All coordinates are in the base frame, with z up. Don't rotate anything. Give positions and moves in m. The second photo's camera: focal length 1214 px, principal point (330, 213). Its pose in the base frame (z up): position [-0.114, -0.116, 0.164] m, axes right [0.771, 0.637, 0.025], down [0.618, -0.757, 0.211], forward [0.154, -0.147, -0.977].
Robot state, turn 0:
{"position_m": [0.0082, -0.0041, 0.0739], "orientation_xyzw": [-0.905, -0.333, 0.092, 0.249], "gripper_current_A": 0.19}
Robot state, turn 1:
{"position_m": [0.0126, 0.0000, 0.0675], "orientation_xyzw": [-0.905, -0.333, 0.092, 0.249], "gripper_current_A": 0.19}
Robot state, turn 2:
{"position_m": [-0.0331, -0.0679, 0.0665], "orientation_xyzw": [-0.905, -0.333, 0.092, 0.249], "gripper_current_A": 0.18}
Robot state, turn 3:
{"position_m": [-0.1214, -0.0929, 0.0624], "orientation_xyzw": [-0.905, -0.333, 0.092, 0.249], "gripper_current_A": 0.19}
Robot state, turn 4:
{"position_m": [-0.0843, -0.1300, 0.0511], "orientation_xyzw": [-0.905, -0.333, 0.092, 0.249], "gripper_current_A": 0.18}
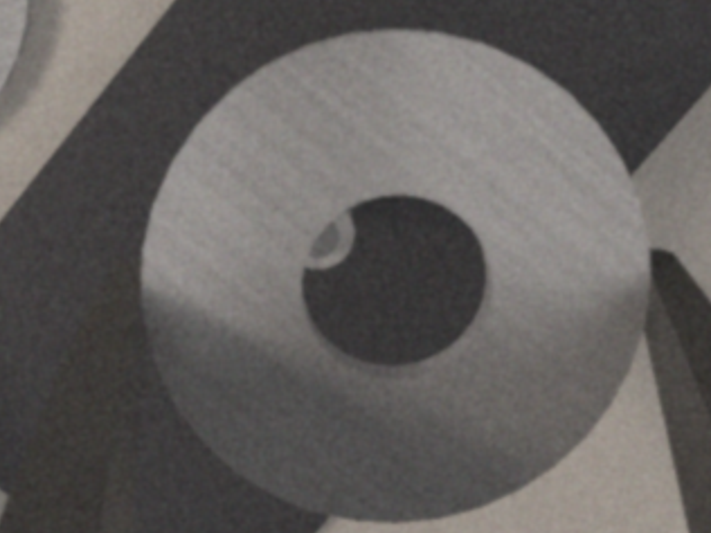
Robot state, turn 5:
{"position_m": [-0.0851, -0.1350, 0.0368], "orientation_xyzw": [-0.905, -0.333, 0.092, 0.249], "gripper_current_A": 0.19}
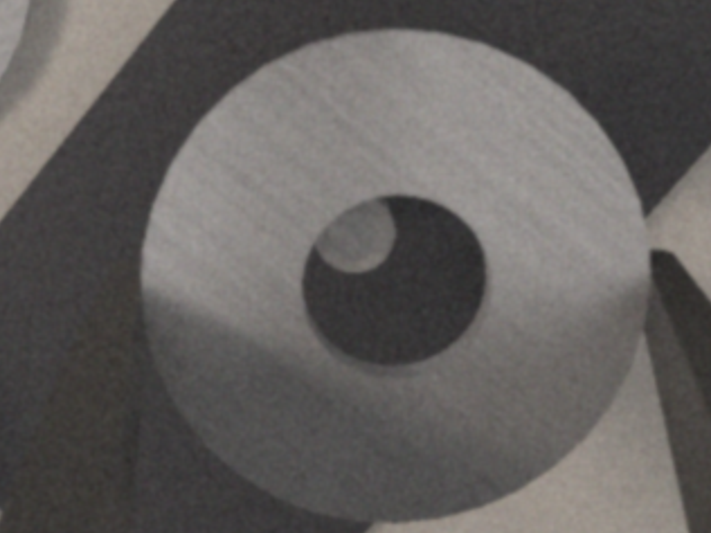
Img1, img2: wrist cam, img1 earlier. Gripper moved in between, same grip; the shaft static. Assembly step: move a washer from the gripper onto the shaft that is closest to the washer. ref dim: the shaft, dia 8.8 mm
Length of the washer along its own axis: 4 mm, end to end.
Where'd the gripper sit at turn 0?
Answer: [0.0082, -0.0041, 0.0739]

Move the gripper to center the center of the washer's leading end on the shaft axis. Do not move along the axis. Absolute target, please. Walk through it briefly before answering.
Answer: Now at [-0.0851, -0.1350, 0.0368]
Move by [-0.0058, 0.0006, 0.0000]
x: -0.0851 - 0.0058 = -0.0909
y: -0.1350 + 0.0006 = -0.1344
z: 0.0368 + 0.0000 = 0.0368
So: [-0.0909, -0.1344, 0.0368]
